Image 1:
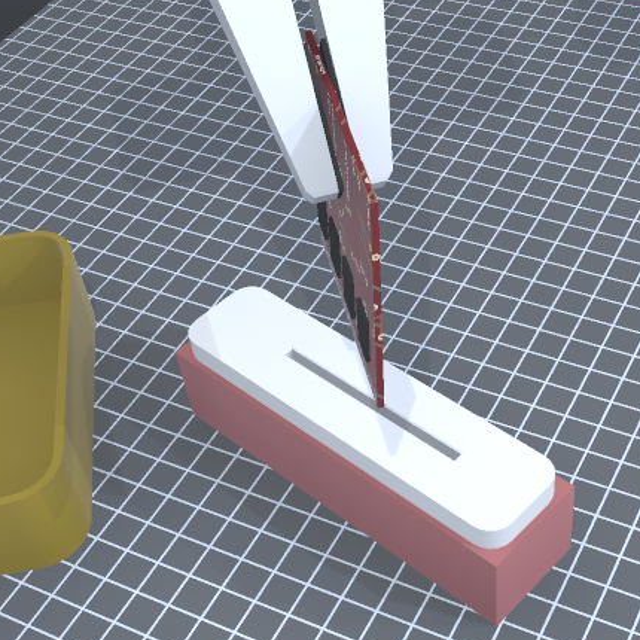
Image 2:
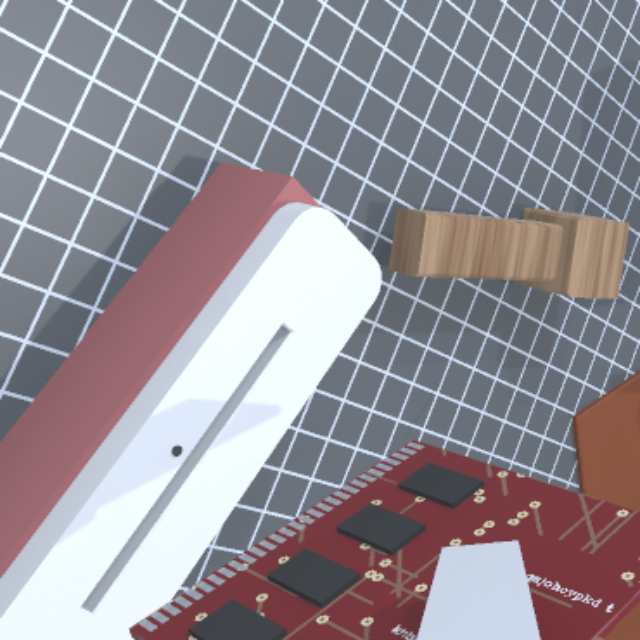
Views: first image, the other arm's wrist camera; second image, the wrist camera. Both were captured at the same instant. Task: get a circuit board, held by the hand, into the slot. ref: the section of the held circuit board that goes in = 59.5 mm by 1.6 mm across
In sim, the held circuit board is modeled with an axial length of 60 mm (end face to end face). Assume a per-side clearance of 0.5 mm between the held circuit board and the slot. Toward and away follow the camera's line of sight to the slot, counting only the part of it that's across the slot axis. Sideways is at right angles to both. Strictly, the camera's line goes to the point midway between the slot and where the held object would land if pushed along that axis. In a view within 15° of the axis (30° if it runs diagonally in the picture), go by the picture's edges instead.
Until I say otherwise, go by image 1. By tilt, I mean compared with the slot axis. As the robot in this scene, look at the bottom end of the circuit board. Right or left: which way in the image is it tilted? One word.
left
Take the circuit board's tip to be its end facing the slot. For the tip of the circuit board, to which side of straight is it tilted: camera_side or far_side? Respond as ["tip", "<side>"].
["tip", "far_side"]
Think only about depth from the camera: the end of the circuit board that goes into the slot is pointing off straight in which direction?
Away from the camera
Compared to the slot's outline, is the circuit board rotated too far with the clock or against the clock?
with
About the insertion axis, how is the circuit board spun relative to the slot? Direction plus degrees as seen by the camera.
CW 33°
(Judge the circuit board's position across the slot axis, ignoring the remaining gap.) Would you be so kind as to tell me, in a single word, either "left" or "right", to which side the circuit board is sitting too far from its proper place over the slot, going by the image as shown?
left
